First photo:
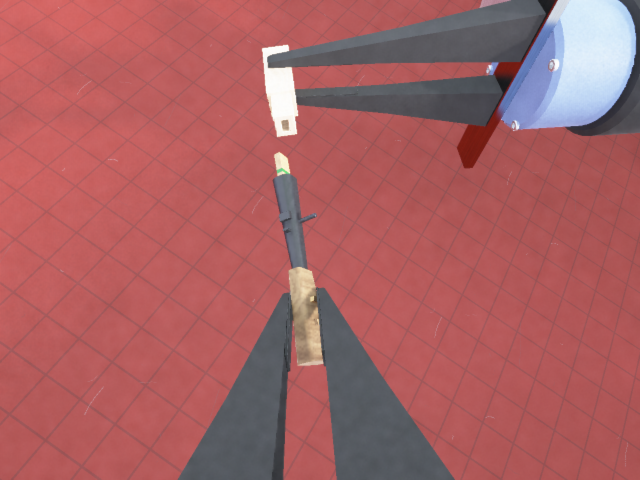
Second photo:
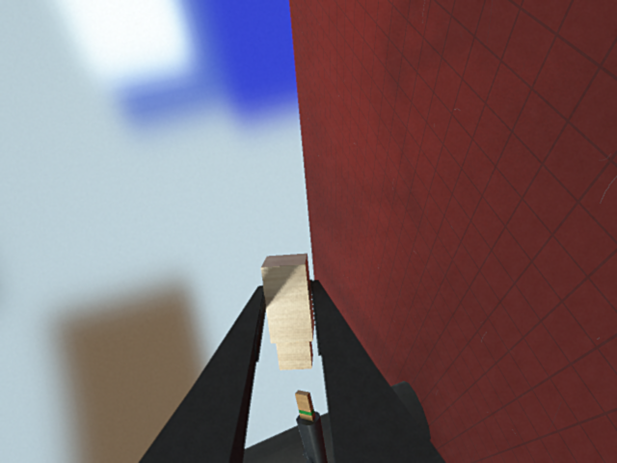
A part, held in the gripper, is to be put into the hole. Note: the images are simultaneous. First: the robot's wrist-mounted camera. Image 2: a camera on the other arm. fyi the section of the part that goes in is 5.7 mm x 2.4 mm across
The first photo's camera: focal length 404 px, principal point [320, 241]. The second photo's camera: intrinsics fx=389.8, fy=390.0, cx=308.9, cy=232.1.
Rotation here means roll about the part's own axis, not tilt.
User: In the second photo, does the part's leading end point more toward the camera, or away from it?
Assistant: toward
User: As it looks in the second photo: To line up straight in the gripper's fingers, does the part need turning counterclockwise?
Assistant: yes
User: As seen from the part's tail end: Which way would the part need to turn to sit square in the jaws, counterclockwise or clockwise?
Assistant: clockwise
